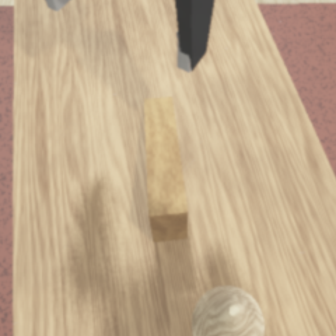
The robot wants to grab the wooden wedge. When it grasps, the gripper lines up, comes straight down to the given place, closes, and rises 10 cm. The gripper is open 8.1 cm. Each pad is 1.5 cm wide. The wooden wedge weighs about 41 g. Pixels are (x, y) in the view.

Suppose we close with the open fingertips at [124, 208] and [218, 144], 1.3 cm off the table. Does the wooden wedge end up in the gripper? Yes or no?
Yes
